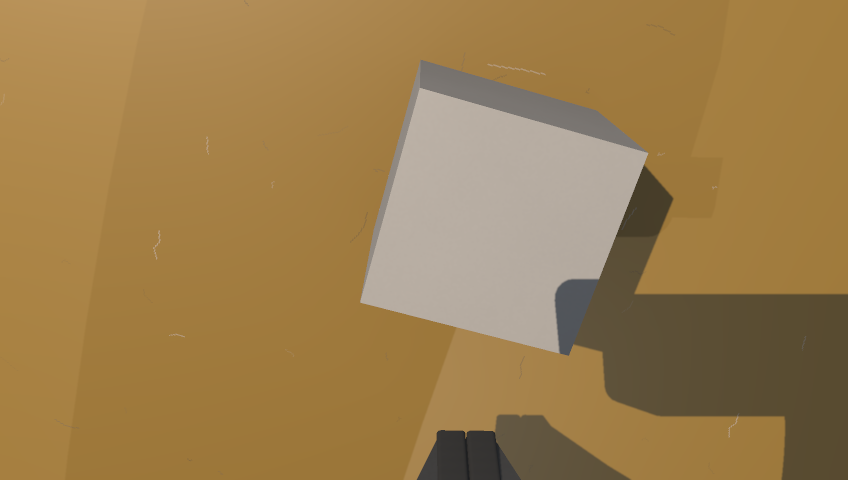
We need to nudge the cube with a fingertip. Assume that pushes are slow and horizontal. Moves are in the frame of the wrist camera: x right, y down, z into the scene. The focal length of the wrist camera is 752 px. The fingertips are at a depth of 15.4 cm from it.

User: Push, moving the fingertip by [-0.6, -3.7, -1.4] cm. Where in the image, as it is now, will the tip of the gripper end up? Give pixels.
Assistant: [434, 263]

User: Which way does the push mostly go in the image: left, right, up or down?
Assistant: up

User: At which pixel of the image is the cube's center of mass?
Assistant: [489, 197]

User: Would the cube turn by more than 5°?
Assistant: Yes

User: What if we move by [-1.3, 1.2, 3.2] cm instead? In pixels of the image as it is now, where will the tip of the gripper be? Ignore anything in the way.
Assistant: [404, 457]

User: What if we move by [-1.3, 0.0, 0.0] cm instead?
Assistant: [403, 444]

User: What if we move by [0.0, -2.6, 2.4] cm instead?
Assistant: [459, 307]

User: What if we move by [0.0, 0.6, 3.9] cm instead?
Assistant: [455, 425]

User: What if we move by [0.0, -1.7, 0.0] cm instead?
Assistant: [465, 359]

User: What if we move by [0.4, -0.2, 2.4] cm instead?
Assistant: [475, 406]

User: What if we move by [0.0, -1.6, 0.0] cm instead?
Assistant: [465, 366]
